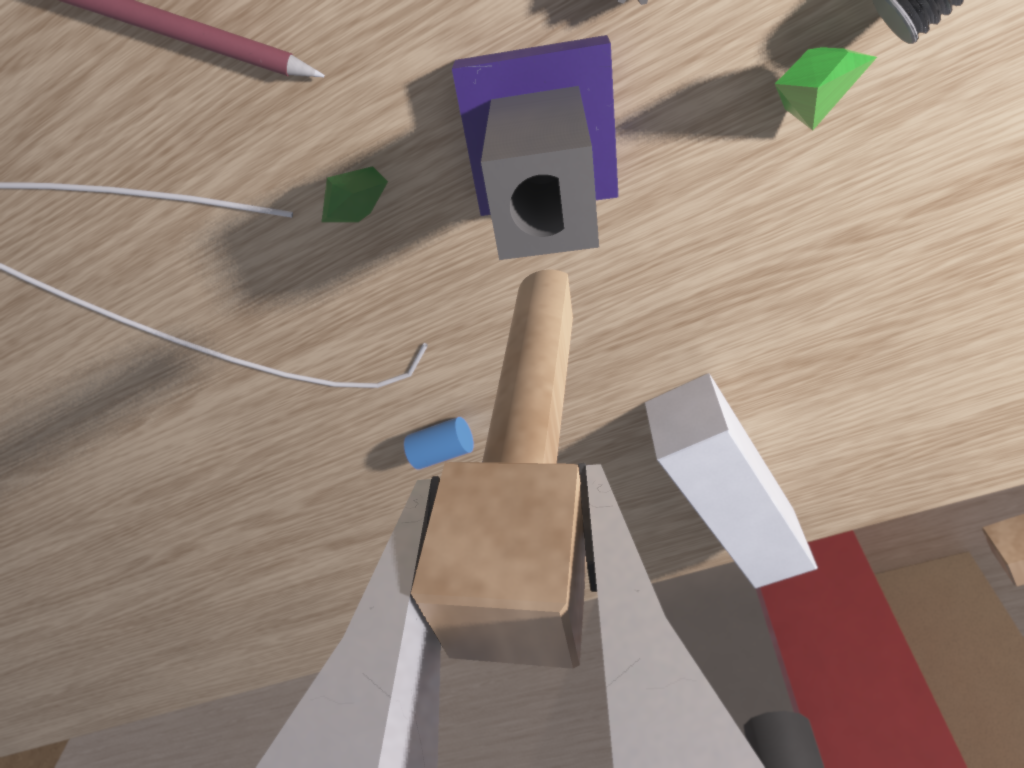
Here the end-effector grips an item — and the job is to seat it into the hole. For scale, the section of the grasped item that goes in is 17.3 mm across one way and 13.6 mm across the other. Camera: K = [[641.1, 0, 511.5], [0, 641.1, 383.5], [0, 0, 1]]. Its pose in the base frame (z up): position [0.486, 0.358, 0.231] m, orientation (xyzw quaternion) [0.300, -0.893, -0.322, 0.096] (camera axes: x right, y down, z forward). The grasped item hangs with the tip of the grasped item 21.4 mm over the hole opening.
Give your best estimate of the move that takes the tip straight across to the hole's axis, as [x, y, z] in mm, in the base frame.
[10.8, -10.6, 0.0]

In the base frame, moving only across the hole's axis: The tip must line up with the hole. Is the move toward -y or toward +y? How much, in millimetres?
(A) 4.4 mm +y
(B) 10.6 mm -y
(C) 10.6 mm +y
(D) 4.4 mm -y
B
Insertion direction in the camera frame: [0.02, -0.63, 0.77]

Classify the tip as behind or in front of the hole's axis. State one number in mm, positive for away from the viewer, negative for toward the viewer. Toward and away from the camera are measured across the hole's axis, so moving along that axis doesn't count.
15.1

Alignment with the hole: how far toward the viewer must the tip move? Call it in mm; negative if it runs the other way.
15.1
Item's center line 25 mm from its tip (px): (540, 366)
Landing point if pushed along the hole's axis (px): (549, 257)

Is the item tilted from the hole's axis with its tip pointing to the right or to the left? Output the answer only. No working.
Right

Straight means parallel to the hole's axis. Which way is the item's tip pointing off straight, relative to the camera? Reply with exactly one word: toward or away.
toward

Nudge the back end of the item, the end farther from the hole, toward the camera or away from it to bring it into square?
Toward the camera
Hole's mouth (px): (542, 206)
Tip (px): (551, 297)

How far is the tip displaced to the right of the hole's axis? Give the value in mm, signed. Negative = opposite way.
1.2

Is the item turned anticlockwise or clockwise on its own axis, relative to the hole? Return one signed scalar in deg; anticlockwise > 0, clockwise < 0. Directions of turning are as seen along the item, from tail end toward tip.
0
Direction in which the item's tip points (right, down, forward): [0.14, -0.72, 0.68]
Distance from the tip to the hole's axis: 15.1 mm
